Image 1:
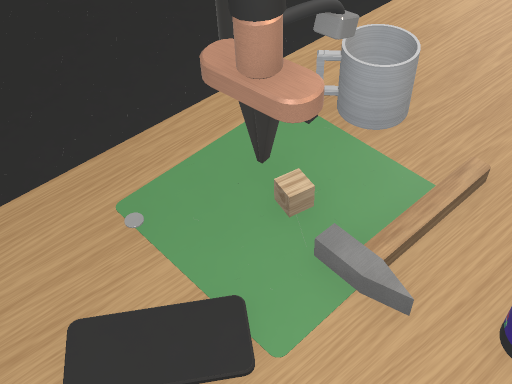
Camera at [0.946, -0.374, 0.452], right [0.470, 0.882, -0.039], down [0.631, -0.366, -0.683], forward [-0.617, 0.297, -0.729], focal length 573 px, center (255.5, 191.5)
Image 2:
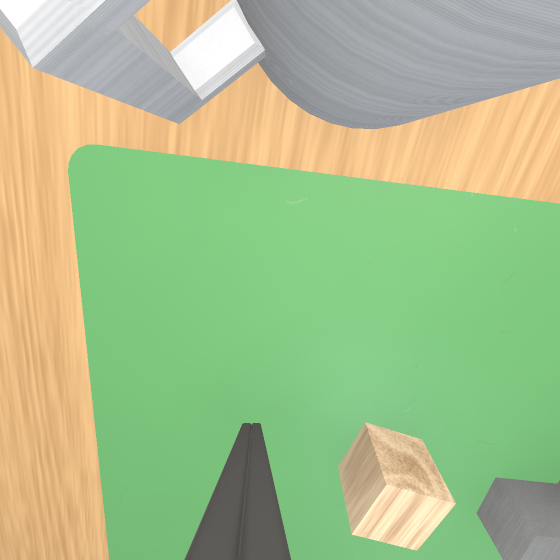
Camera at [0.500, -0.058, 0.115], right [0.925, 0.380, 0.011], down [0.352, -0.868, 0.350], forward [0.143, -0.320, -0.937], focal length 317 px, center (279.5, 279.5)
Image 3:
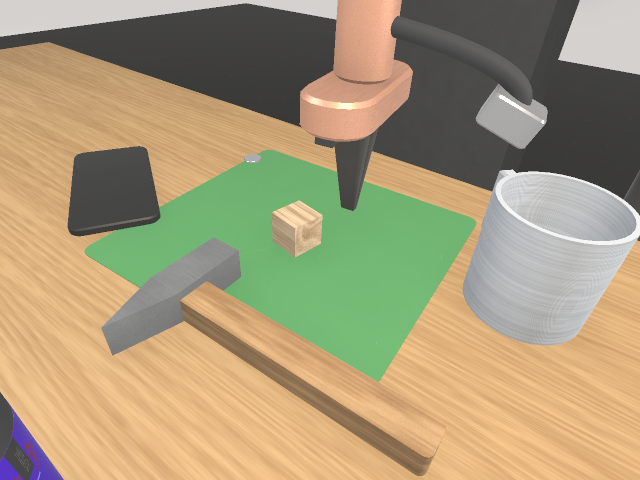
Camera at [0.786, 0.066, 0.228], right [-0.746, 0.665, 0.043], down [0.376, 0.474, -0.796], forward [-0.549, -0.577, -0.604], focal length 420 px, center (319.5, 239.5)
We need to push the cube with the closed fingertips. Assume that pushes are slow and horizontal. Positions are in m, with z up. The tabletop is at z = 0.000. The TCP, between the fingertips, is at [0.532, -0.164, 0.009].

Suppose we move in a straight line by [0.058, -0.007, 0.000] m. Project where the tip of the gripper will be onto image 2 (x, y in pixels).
[363, 479]

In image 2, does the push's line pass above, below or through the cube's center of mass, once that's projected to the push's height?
Below it

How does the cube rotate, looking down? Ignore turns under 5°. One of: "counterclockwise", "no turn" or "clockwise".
counterclockwise

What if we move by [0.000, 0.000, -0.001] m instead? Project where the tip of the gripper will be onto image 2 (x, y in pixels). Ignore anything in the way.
[252, 431]

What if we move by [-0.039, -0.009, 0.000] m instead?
[157, 421]
